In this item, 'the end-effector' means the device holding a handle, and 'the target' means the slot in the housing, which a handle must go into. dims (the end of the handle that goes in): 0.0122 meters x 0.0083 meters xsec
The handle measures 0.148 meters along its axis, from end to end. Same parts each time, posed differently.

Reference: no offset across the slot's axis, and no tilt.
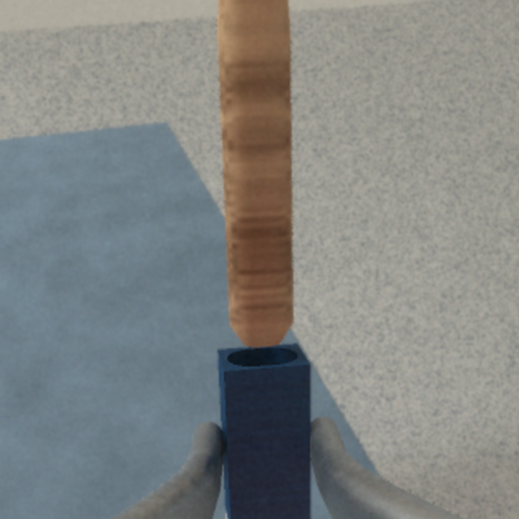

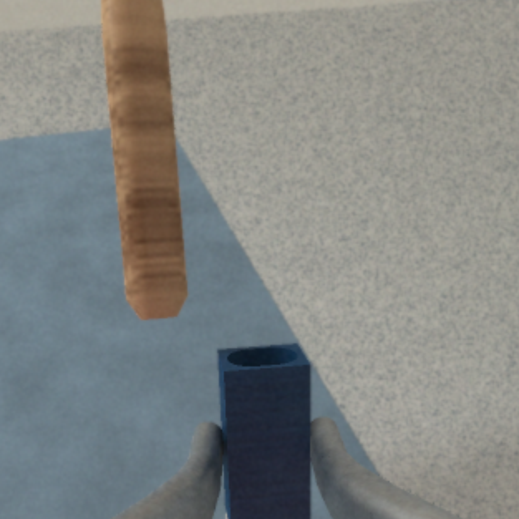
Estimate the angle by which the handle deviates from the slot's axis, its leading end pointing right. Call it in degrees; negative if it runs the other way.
1.4
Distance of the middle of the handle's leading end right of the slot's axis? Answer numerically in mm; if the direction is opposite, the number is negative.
-20
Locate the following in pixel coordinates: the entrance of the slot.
(262,356)

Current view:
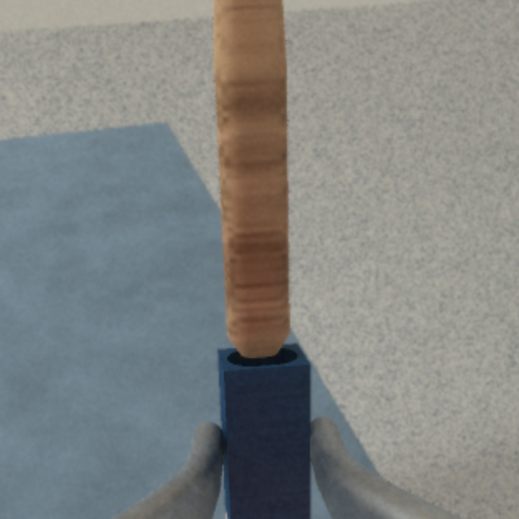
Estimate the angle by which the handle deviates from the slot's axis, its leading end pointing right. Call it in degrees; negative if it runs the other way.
0.2
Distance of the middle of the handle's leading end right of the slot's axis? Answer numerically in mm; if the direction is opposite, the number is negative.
-1
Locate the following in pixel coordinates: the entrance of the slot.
(262,356)

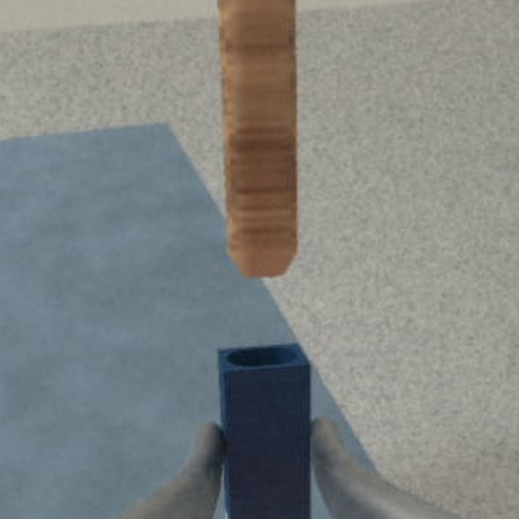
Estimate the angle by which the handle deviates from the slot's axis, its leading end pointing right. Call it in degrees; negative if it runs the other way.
0.0
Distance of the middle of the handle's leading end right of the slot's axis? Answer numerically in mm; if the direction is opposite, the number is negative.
1
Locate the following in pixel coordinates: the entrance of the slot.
(262,356)
